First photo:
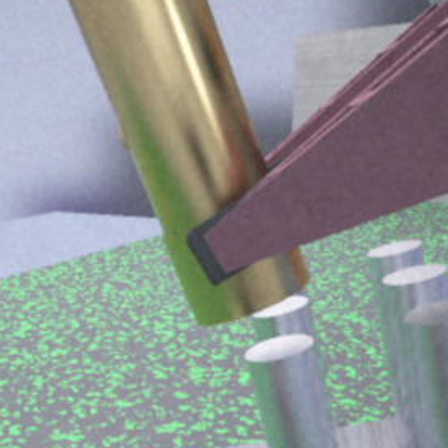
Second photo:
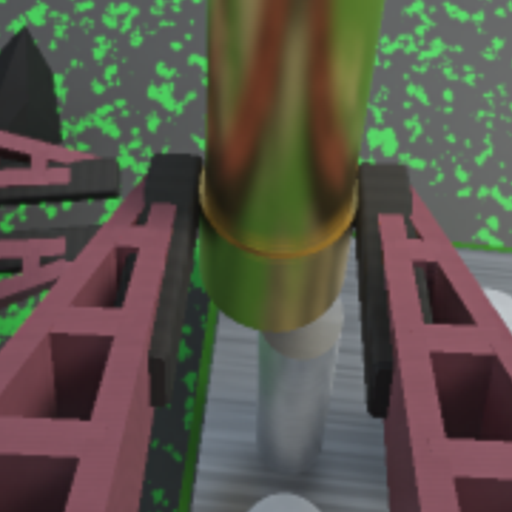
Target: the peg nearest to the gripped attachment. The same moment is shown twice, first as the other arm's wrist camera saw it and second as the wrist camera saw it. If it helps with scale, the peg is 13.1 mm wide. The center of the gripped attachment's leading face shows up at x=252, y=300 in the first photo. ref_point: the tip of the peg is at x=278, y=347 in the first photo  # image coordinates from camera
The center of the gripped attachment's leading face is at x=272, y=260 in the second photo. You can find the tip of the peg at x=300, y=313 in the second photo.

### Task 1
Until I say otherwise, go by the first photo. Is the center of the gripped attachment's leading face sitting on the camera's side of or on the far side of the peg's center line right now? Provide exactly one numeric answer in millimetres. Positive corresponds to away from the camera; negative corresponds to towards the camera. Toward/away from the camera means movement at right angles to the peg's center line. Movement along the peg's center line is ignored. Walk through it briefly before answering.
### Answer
The first photo: leading end at x=252, y=300, peg at x=278, y=347
The second photo: leading end at x=272, y=260, peg at x=300, y=313
Let g be the gap along the axis, d the offset away from the first photo's camera, and s the offset to the right in the first photo
s ≈ -2.7 mm
In the first photo it looks 9.3 mm out along the axis: 0.95 g + 0.31 d = 9.3
In the second photo it looks -4.8 mm across the axis (right is positive): 0.99 d + 0.11 s = -4.8
Solving: g = 11.3 mm, d = -4.5 mm
=> -4.5

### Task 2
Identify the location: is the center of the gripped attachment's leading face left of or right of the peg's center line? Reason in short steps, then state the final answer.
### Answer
Leading end at x=252, y=300, peg at x=278, y=347
Gap along the axis ≈ 11.3 mm
Pushed straight on, it lands at x=266, y=358
Its miss has a component of 14.5 px left
Scale that way ≈ 5.44 px/mm
Offset = 14.5 / 5.44 = 2.7 mm
=> left
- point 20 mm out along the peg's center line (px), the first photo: x=254, y=244
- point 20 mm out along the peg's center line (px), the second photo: x=306, y=249
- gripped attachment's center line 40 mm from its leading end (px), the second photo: x=289, y=59
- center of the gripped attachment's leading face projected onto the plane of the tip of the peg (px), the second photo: x=271, y=295
